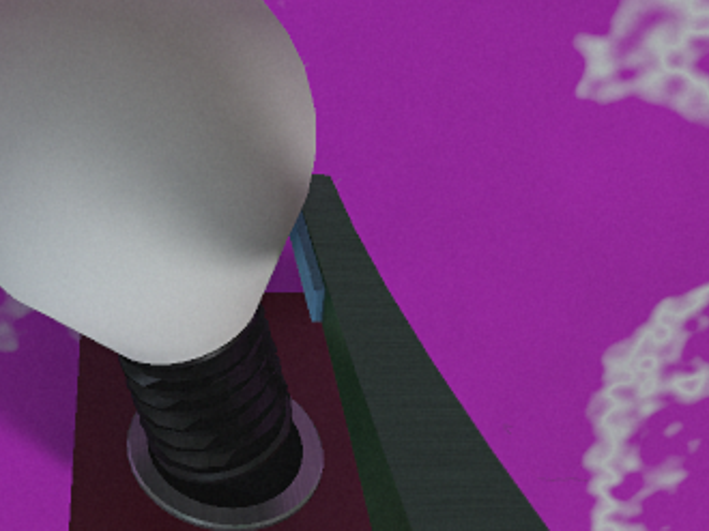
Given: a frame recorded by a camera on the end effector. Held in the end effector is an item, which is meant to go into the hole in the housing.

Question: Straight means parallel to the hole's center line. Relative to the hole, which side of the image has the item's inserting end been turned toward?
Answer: Right

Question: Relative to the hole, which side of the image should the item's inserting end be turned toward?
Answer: Left

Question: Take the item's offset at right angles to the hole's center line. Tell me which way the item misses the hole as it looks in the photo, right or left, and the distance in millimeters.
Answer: Left, 1 millimeter

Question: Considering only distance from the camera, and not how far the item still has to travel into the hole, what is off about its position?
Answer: It is too close to the camera

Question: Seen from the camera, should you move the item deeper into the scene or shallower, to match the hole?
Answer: Deeper
